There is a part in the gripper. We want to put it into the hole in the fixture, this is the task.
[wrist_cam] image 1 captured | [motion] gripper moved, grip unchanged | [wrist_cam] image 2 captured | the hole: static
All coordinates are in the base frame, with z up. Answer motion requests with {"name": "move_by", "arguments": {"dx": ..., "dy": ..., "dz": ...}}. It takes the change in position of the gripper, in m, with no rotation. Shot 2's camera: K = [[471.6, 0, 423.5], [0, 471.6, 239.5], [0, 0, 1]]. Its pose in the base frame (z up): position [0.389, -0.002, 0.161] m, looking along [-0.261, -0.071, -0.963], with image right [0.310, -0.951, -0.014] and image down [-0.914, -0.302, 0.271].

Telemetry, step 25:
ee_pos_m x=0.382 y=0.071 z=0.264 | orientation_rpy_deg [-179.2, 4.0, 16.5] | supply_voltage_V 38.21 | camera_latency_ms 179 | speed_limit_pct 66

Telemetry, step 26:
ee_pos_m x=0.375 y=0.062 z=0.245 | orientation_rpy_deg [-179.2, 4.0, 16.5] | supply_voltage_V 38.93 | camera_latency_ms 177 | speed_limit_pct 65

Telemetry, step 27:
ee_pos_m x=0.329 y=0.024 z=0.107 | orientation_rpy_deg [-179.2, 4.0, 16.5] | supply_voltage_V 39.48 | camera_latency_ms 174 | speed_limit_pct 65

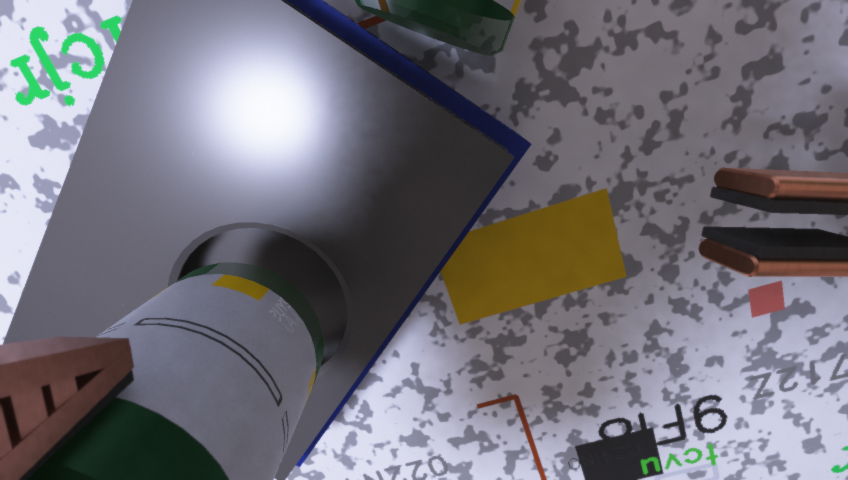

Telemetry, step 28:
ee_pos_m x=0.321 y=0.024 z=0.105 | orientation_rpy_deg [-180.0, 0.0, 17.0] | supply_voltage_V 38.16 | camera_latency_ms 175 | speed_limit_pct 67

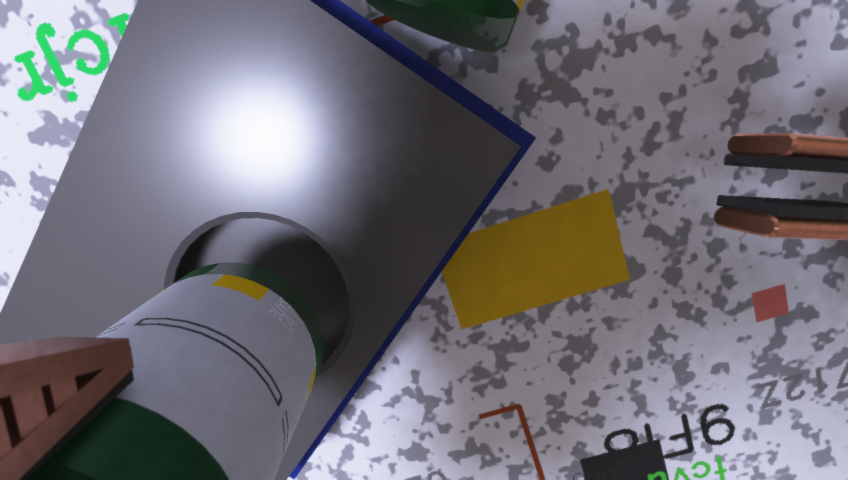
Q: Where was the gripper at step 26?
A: x=0.375 y=0.062 z=0.245

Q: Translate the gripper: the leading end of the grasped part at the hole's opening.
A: {"name": "move_by", "arguments": {"dx": 0.002, "dy": 0.001, "dz": -0.015}}

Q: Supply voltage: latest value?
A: 38.16 V
